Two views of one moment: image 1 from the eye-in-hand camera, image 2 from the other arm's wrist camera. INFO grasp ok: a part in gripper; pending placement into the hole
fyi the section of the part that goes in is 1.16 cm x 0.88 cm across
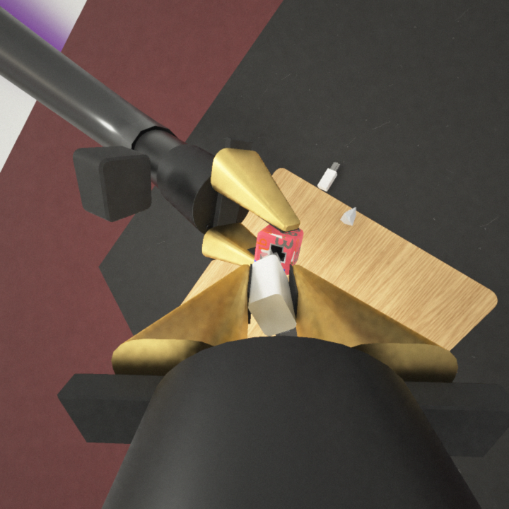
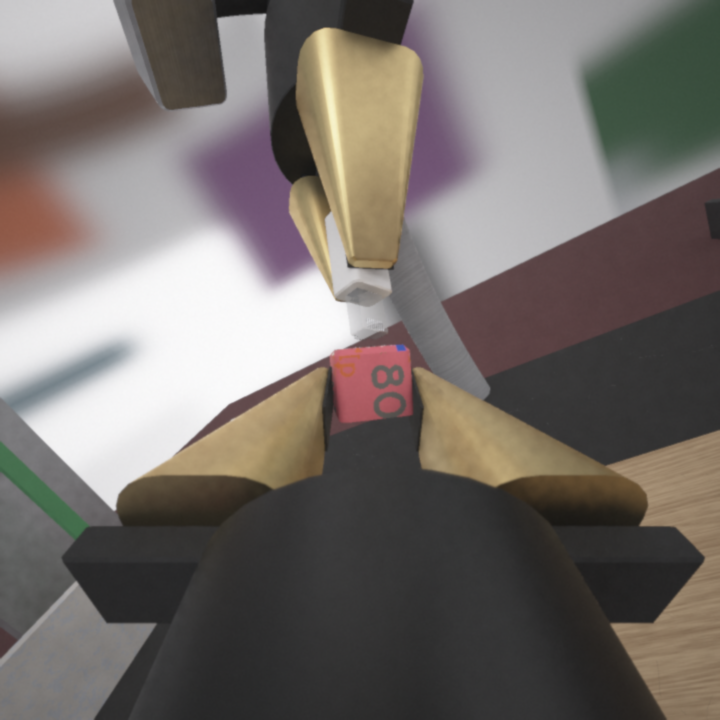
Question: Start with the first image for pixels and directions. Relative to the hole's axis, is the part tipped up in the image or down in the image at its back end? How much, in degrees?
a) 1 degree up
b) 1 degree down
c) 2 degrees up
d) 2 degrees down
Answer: d
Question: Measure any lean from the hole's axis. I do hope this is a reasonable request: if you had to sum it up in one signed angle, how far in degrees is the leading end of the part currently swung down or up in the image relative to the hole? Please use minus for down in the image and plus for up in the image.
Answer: +2°
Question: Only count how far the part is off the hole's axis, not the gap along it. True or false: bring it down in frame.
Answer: False
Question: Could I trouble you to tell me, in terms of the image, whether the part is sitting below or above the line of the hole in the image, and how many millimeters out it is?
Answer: Below, 1.1 mm
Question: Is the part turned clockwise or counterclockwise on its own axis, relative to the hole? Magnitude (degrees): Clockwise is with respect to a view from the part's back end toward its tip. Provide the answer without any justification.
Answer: Counterclockwise, 33 degrees
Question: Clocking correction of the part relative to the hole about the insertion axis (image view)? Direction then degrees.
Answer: CW 33 deg
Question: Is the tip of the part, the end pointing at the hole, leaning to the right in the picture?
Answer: No
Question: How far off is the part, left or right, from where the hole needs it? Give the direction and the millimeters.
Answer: 2.1 mm left
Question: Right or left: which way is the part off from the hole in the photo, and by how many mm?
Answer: Left, 2.1 mm
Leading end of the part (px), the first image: (269, 259)
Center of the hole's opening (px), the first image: (275, 255)
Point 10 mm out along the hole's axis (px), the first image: (269, 261)
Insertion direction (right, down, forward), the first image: [0.38, -0.37, 0.85]
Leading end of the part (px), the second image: (369, 334)
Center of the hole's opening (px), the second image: (365, 347)
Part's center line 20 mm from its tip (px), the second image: (361, 283)
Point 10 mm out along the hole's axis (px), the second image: (363, 318)
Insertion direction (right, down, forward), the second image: [0.08, 1.00, 0.05]
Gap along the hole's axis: 4.3 mm
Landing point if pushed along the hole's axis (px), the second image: (370, 346)
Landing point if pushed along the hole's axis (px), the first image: (271, 256)
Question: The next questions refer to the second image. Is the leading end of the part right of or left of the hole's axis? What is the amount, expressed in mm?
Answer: Right, 1.7 mm
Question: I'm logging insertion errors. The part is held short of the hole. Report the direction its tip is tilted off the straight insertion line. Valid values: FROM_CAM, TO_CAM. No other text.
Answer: TO_CAM
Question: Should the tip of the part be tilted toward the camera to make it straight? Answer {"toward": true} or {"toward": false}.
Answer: {"toward": false}
